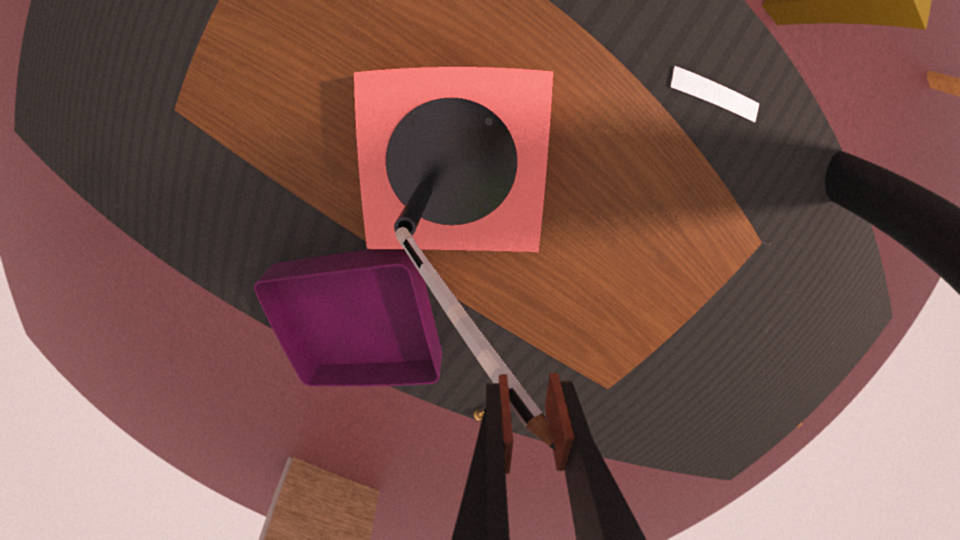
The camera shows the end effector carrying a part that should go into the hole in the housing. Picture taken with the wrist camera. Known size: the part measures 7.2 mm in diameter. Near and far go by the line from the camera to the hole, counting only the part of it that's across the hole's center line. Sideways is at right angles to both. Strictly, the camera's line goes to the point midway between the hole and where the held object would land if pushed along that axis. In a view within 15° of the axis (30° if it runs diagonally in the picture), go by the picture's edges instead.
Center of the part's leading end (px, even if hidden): (401, 232)
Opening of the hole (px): (404, 227)
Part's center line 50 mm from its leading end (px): (434, 281)
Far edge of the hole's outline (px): (401, 233)
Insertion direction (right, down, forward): [0.00, -0.48, 0.88]
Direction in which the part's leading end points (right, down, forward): [-0.46, -0.49, 0.74]
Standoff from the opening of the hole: 11.2 mm
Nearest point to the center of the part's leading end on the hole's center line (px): (400, 235)
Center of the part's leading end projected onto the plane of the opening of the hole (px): (405, 225)
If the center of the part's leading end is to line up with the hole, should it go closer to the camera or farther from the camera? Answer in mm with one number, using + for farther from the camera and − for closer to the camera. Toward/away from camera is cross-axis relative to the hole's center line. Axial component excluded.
1.6
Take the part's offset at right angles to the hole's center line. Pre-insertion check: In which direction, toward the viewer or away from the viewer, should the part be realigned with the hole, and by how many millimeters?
Away from the viewer, 1.6 mm
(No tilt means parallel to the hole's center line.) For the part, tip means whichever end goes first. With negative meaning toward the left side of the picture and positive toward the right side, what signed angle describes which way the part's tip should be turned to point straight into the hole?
+26°
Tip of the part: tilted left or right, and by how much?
Left by 26°
